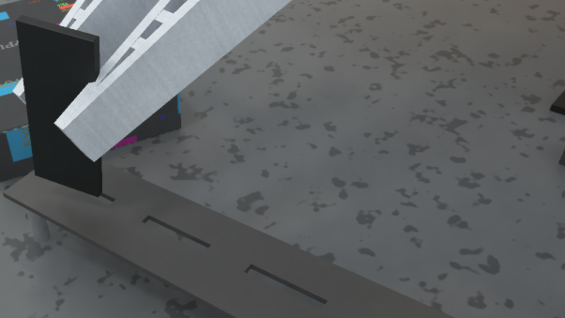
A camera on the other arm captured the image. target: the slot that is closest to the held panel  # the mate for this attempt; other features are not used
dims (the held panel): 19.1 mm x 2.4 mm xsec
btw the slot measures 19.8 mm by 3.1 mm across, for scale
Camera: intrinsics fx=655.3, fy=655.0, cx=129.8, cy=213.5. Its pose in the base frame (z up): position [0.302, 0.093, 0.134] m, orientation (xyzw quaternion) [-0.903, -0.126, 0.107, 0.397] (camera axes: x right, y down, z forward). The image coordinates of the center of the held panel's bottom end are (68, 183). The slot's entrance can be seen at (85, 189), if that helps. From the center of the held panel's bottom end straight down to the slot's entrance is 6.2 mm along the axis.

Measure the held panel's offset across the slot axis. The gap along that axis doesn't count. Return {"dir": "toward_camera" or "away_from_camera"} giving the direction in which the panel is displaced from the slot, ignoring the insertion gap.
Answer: {"dir": "toward_camera"}
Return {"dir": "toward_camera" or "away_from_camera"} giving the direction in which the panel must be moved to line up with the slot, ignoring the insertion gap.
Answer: {"dir": "away_from_camera"}
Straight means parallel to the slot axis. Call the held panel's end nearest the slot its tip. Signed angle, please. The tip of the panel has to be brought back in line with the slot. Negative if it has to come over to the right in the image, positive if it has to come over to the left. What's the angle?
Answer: -5°
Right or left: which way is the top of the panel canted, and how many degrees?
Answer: Right, 5 degrees
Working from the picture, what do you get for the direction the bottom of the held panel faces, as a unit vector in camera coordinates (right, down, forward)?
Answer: [-0.02, 0.67, 0.74]
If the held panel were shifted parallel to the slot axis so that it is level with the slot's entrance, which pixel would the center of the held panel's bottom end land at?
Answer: (71, 201)
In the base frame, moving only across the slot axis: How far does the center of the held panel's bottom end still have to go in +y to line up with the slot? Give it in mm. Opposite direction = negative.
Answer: 6
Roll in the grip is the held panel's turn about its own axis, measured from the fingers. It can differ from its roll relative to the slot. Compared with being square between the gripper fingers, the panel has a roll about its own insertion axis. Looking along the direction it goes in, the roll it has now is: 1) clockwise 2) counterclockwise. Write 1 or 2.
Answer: 2
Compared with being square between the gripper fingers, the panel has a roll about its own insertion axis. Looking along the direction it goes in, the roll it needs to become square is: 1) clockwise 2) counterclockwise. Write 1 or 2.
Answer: 1
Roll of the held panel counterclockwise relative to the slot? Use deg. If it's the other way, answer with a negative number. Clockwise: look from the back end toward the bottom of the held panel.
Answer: 15
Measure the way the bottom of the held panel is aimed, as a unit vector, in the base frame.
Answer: [-0.14, 0.06, -0.99]
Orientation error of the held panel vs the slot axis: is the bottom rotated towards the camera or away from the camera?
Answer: Away
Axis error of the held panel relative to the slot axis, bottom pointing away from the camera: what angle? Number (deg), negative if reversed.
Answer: 7
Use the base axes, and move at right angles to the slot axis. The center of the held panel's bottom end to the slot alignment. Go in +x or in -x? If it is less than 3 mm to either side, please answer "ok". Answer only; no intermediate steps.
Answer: ok
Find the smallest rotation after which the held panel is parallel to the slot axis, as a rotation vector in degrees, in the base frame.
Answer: [-4, -8, 0]
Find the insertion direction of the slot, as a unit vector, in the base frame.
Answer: [0.00, 0.00, -1.00]
